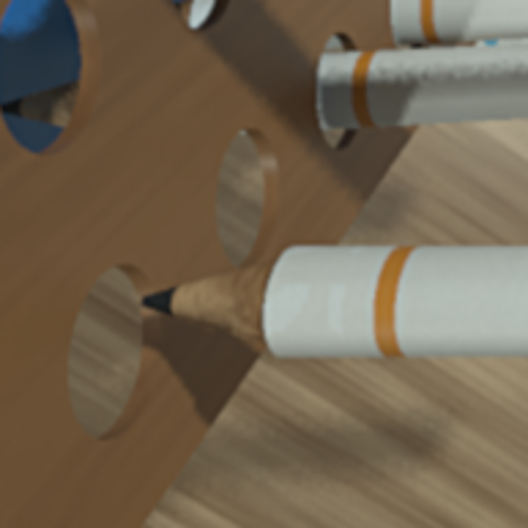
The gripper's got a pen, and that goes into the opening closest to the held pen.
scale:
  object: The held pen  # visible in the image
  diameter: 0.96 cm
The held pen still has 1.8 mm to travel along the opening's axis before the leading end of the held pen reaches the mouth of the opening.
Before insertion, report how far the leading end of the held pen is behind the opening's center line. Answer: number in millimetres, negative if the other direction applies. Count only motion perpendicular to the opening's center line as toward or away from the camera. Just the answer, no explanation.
0
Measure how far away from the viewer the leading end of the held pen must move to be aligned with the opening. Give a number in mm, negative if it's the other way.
0
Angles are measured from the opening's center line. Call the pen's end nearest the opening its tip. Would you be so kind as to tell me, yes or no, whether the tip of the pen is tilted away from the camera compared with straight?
Yes
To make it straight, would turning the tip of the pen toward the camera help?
Yes
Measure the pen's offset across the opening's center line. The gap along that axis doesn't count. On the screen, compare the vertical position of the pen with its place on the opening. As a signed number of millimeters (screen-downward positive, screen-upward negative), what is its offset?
-4 mm
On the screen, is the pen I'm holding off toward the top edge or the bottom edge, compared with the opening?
top
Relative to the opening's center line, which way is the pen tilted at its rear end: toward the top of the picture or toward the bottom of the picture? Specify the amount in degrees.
down, 3 deg
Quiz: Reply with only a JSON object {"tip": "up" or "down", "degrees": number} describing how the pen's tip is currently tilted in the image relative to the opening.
{"tip": "up", "degrees": 3}
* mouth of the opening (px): [117, 350]
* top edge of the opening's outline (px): [125, 264]
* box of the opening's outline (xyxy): [68, 264, 161, 440]
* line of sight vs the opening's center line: 62 deg
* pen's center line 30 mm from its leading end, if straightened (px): [480, 281]
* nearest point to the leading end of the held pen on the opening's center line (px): [138, 349]
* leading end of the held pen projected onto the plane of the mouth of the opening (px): [123, 302]
